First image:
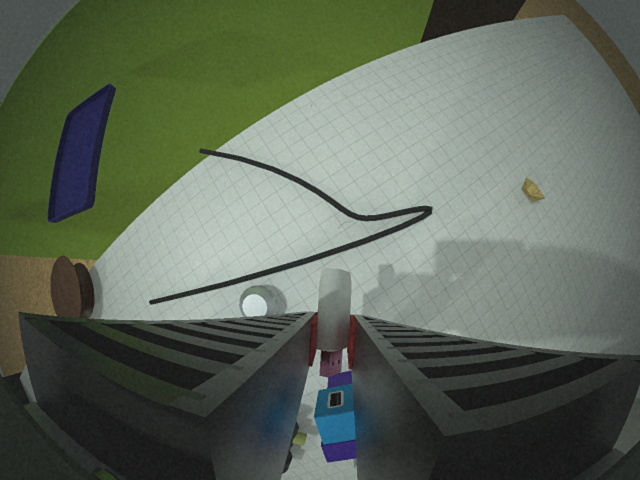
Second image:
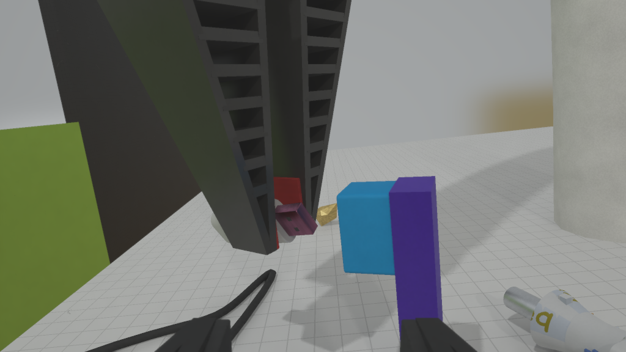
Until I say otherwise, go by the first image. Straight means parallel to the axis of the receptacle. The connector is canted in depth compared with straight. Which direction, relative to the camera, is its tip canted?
Toward the camera
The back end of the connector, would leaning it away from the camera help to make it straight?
No
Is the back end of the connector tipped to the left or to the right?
right
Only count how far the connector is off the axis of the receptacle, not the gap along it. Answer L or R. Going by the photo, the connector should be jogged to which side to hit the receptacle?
L
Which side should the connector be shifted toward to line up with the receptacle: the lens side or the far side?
the far side
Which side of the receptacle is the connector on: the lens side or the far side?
the lens side
